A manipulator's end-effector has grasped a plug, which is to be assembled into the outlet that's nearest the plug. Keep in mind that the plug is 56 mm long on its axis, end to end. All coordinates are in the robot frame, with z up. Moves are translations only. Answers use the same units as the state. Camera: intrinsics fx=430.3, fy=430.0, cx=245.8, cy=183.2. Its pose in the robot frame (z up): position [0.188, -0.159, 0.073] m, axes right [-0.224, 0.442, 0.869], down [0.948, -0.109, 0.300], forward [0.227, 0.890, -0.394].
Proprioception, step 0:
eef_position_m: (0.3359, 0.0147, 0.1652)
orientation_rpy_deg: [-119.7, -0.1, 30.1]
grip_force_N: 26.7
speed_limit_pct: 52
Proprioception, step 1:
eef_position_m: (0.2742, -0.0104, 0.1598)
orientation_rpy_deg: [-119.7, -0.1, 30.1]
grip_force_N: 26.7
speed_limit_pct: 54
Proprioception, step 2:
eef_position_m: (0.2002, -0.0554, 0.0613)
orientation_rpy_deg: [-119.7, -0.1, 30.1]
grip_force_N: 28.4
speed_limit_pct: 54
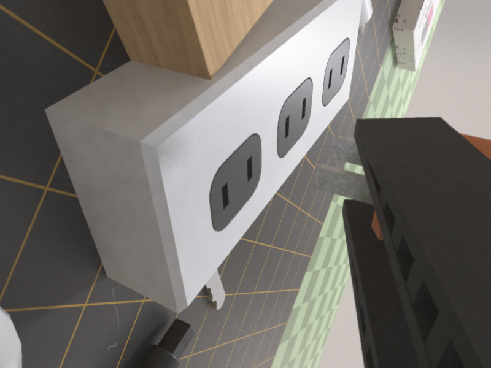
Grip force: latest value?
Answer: 28.4 N
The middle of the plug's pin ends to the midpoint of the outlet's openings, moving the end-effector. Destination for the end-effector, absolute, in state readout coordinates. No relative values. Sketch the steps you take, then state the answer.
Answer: Now at (0.2002, -0.0554, 0.0613)
Move by (0.0121, 0.0002, -0.0209)
x: 0.2002 + 0.0121 = 0.2123
y: -0.0554 + 0.0002 = -0.0552
z: 0.0613 - 0.0209 = 0.0404
Answer: (0.2123, -0.0552, 0.0404)
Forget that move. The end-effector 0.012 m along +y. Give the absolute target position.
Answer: (0.2002, -0.0434, 0.0613)
